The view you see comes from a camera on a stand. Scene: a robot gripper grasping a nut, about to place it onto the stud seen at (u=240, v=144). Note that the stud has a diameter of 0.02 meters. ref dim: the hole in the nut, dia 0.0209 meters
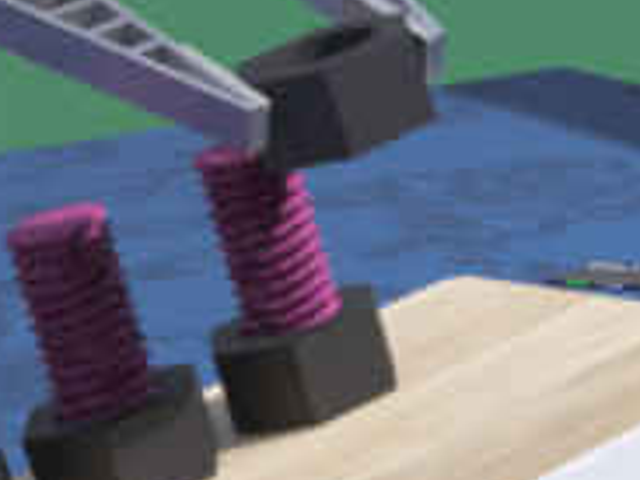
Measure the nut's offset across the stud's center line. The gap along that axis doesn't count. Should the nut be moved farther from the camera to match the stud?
Yes
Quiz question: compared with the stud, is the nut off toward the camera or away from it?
Toward it
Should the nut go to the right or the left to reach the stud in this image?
The left
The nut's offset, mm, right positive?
19.9 mm
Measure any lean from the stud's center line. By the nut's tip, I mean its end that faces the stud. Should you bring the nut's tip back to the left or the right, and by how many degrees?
The left, 2°
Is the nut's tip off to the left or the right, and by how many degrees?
The right, 2°
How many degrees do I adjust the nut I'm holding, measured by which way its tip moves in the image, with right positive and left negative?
-2°
